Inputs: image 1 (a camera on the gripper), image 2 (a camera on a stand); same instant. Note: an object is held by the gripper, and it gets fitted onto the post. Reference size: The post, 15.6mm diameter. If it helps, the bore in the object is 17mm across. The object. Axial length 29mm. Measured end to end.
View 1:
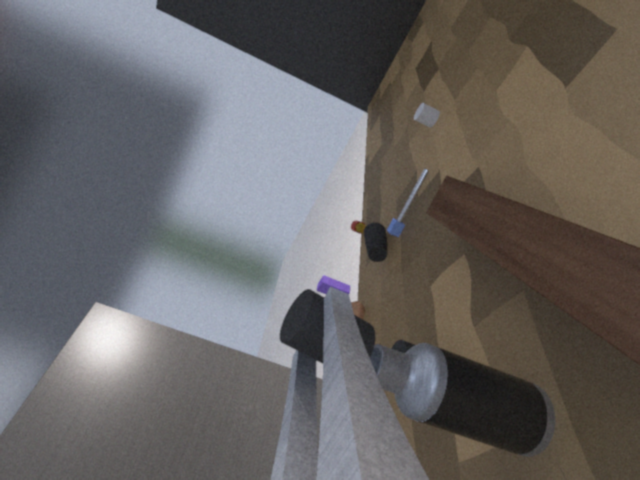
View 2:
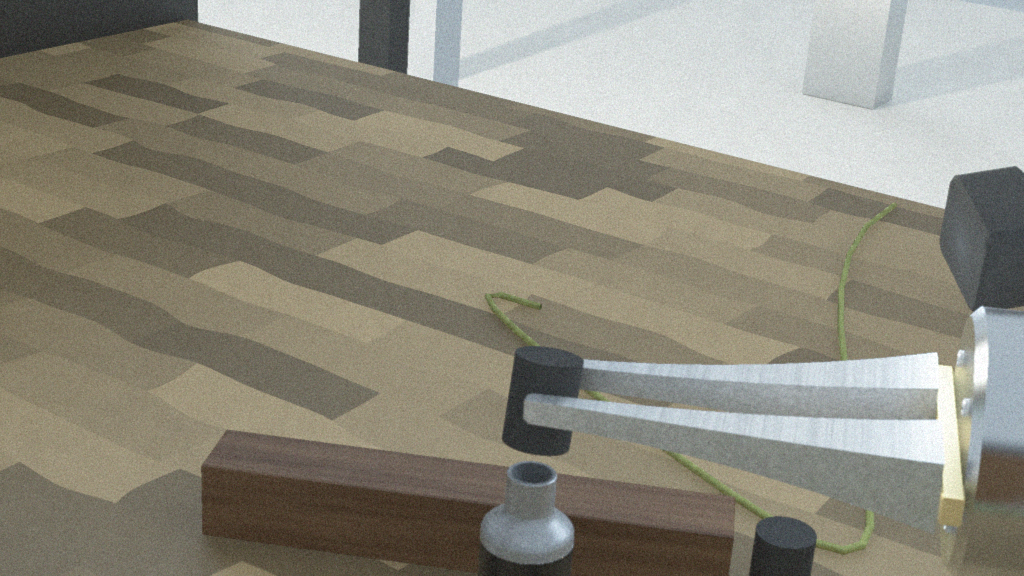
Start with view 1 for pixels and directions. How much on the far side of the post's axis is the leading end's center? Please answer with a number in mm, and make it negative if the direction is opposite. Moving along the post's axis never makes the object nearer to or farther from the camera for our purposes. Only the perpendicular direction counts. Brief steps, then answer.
View 1: leading end at (357, 349), post at (372, 363)
View 2: leading end at (535, 444), post at (532, 472)
Let g be the gap along the axis, d the offset away from view 1's camera, and s the offset downward in view 1
s ≈ -3.3 mm
In view 1 it looks 6.6 mm out along the axis: 0.91 g + 0.41 d = 6.6
In view 2 it looks 0.4 mm across the axis (right is positive): -0.92 d + 0.39 s = 0.4
Solving: g = 8.1 mm, d = -1.8 mm
Answer: -1.8
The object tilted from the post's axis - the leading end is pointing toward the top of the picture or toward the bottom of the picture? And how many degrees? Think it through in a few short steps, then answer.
Leading end at (357, 349)
20 mm back along its center line: (315, 325)
If it were straight, that would be at (310, 331)
The difference has a component of 7.2 px toward the top of the picture
At about 2.76 px/mm, that's 7.2 / 2.76 = 2.6 mm
Its tail end leans asin(2.6 / 20) = 7° that way, so its leading end points toward the bottom of the picture
Answer: 7° down
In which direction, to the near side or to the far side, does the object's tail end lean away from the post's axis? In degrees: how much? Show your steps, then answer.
If it were straight, the object would be seen about 68° from end-on
It's seen about 61° from end-on
Its tail end leans 68 - 61 = 7° to the near side, so its leading end points to the far side
Answer: 7° to the near side
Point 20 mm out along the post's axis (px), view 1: (325, 346)
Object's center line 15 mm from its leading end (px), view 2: (542, 398)
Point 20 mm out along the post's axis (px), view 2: (536, 415)
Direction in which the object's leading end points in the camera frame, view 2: [-0.15, 0.96, 0.22]
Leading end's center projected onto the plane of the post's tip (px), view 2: (533, 467)
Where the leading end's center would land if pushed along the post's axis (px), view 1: (376, 355)
